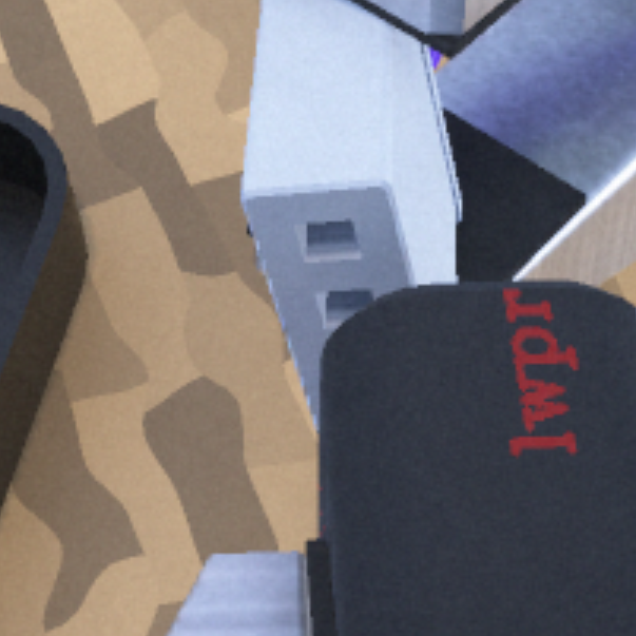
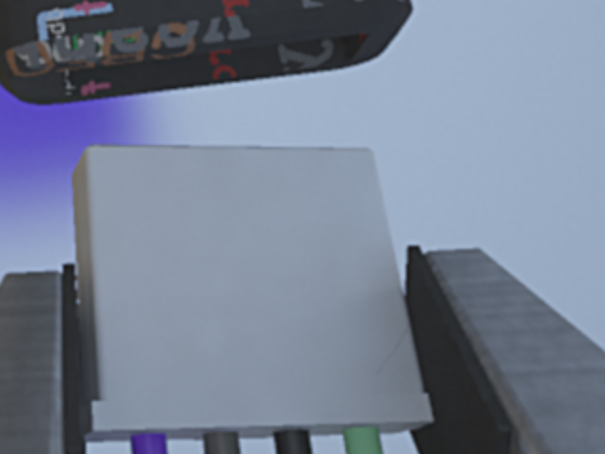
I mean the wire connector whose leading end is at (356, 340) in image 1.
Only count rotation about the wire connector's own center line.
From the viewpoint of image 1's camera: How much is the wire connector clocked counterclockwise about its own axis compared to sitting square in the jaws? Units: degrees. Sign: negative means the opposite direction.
11

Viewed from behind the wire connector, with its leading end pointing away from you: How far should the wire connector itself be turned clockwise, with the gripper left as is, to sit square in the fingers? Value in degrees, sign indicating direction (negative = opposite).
-11

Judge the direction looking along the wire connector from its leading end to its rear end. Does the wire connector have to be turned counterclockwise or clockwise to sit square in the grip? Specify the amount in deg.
clockwise, 11 degrees
